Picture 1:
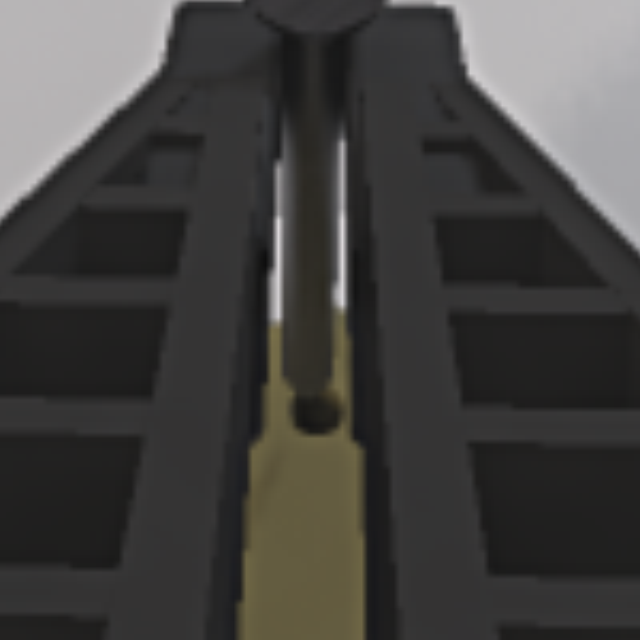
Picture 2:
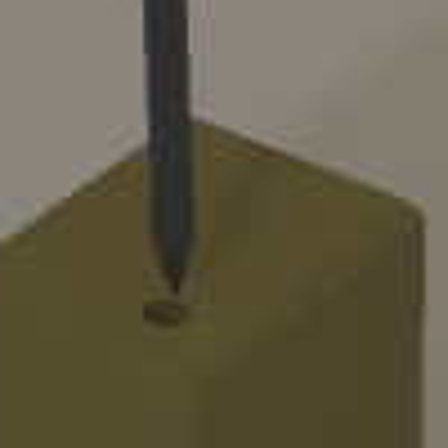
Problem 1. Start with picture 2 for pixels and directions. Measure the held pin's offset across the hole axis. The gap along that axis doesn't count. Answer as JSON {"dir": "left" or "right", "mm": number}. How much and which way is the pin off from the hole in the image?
{"dir": "right", "mm": 0.9}
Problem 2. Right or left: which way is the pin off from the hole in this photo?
It's off to the right.
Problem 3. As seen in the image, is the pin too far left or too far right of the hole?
Too far right
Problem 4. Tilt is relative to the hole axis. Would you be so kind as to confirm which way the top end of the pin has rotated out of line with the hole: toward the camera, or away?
Away
